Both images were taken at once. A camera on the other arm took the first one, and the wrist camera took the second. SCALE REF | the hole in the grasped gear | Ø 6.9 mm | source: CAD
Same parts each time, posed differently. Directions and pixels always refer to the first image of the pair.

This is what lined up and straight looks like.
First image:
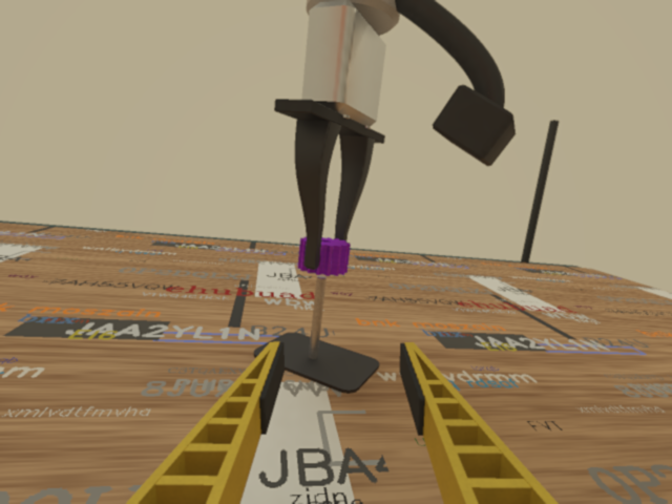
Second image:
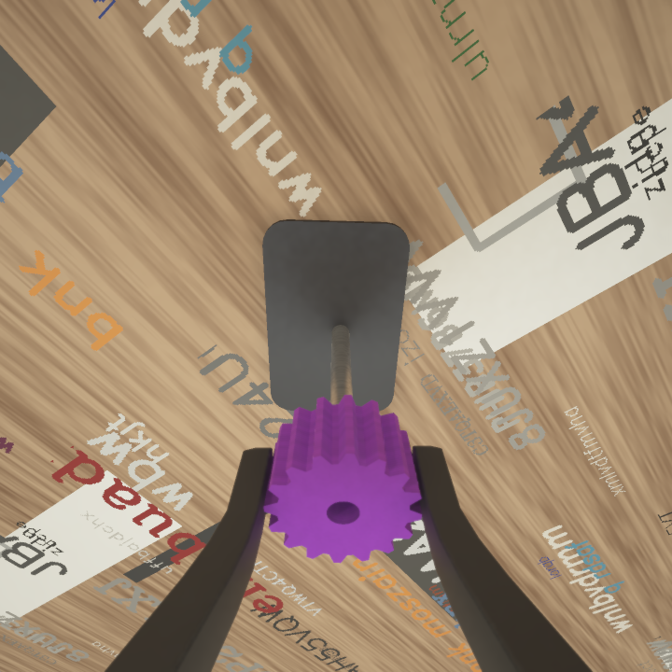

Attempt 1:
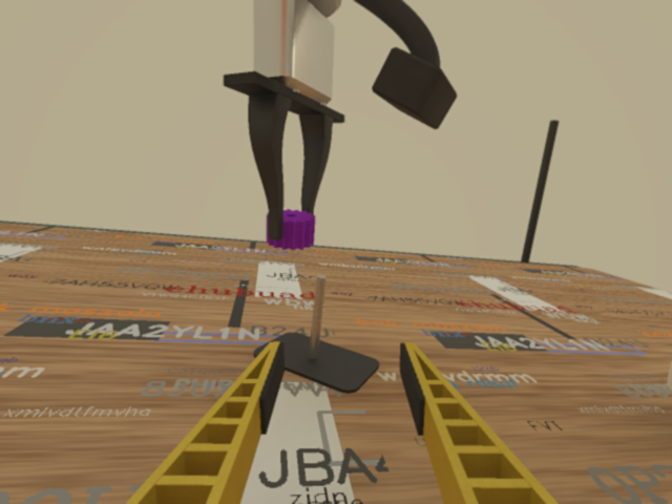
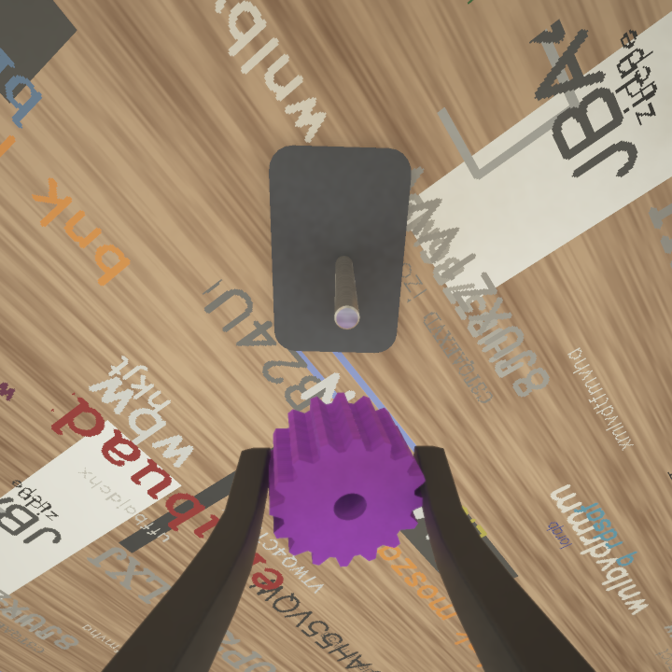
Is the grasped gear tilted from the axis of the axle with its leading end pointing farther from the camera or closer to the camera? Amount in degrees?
Farther, 9°
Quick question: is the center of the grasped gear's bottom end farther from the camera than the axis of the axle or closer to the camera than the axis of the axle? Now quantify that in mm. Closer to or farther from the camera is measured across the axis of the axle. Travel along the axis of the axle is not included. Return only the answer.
Farther, 16.3 mm

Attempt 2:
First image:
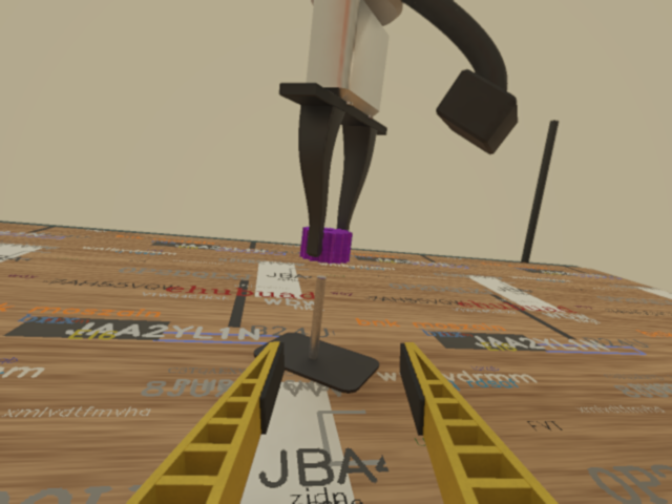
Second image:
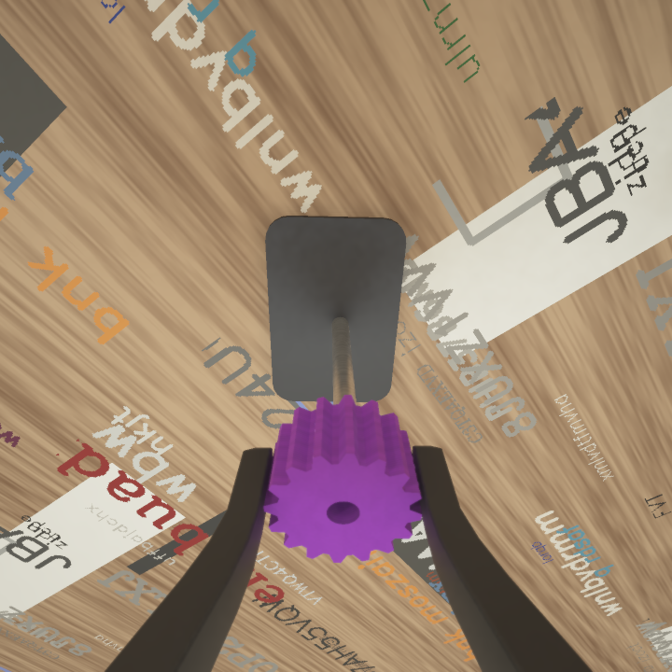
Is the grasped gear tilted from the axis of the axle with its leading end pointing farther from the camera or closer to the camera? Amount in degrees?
Closer, 1°
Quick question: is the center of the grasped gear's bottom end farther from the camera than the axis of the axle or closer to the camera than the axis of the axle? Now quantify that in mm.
Farther, 1.1 mm

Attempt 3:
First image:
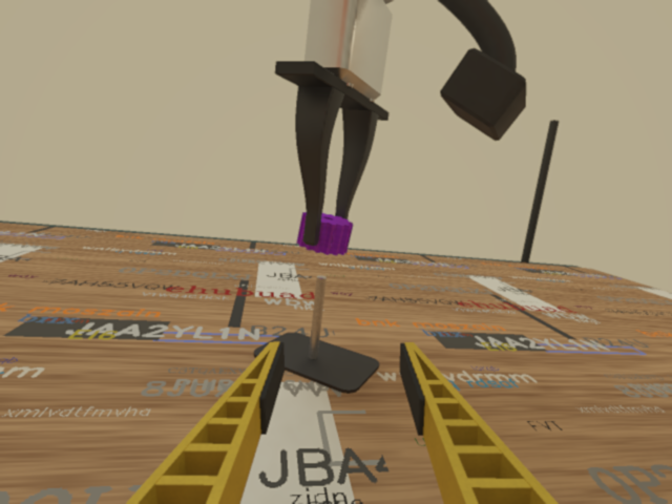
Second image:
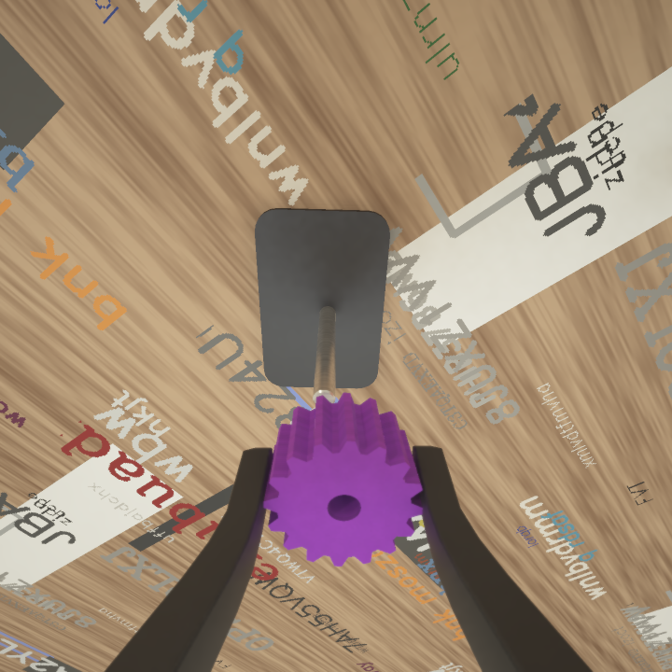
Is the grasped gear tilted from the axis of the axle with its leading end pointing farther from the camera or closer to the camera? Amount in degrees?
Farther, 5°
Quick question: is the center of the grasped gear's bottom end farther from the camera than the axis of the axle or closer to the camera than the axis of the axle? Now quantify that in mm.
Closer, 4.4 mm
